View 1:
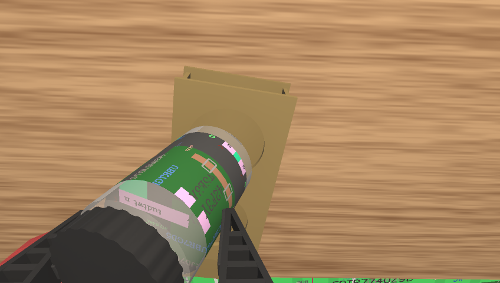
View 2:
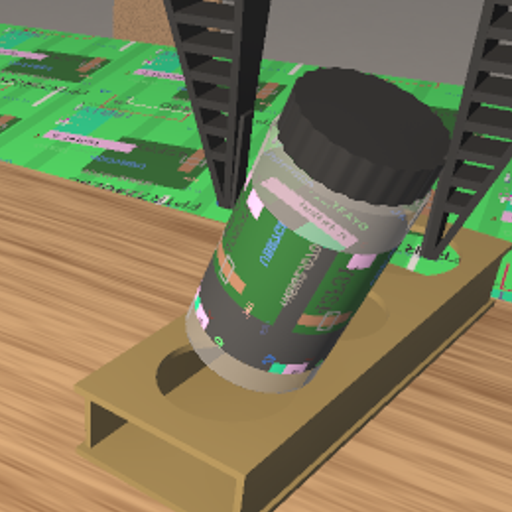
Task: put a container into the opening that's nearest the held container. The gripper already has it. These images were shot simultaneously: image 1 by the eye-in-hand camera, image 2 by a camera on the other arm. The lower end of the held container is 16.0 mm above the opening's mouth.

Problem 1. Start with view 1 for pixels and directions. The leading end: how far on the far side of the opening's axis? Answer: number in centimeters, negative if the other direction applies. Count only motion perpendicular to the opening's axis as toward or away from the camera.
0.51
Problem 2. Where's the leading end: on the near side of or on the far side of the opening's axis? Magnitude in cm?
0.51 cm to the far side
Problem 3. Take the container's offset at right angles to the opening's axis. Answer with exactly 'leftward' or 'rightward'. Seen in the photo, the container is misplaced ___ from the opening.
leftward
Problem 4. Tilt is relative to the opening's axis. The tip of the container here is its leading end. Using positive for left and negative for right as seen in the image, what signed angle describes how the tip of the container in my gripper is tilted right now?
-19°
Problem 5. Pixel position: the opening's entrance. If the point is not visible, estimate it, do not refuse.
(225, 145)
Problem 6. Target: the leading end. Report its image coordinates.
(214, 162)
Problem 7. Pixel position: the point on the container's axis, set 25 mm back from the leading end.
(196, 182)
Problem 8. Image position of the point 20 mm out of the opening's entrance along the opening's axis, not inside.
(223, 160)
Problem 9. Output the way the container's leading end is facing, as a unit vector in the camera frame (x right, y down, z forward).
[0.30, -0.39, 0.87]
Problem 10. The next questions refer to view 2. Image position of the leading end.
(251, 342)
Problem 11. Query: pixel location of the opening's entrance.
(226, 378)
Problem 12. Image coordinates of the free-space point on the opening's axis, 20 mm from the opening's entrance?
(231, 333)
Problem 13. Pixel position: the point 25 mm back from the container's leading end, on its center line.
(278, 292)
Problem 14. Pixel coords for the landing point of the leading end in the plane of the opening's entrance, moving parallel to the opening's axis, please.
(246, 378)
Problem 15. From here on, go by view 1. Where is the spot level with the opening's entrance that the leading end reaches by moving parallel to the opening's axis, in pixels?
(216, 150)
